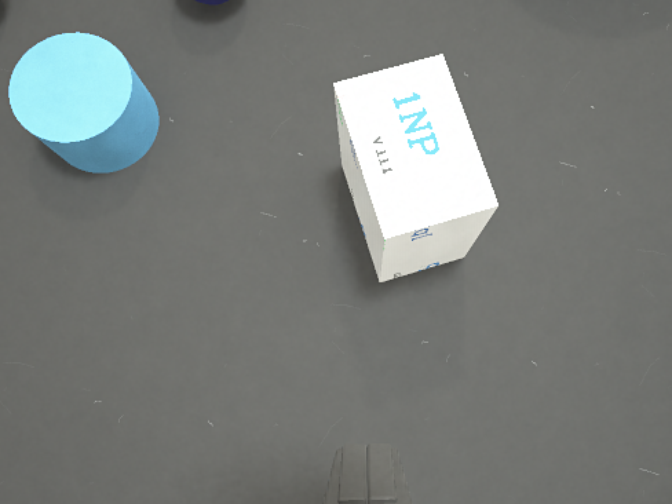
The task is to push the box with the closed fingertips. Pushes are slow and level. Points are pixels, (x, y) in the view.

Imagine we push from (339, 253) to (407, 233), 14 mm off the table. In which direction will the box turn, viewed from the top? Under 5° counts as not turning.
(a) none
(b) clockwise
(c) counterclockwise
c
